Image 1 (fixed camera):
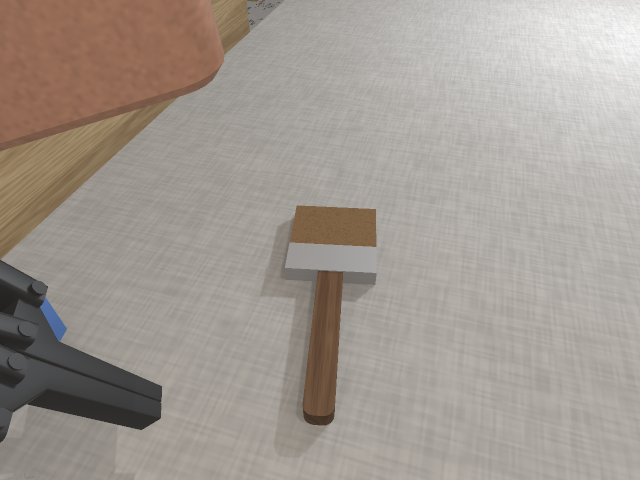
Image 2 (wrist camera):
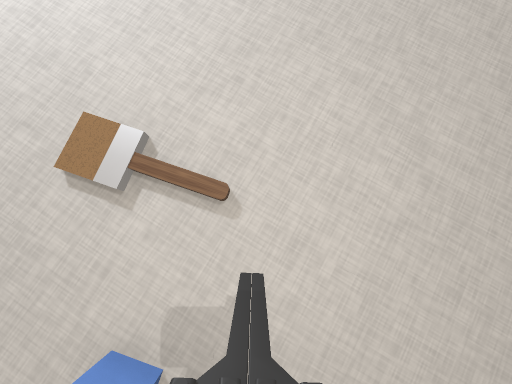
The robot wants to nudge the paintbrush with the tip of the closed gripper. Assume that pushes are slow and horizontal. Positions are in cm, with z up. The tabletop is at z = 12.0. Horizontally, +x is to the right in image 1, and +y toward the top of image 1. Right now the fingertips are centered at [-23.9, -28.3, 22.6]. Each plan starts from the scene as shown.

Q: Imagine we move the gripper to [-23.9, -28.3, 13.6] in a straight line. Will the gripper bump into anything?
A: No

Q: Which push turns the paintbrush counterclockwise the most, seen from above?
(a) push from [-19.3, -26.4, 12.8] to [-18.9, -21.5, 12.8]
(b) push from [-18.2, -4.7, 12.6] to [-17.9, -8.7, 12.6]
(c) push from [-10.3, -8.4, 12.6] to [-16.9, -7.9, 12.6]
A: (c)

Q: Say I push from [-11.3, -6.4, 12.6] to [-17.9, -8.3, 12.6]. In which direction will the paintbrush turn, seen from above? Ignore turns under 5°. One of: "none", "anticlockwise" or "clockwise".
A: anticlockwise

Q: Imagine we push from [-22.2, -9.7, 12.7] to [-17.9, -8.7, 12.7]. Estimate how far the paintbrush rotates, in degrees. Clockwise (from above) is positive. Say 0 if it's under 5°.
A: 17

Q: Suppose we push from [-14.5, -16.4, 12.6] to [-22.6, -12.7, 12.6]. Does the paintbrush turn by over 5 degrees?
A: Yes

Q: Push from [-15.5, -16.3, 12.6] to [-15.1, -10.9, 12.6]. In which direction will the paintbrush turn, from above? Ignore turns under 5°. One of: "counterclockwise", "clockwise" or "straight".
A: counterclockwise

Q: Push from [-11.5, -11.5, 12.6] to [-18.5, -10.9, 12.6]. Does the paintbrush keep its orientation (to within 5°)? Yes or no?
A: No
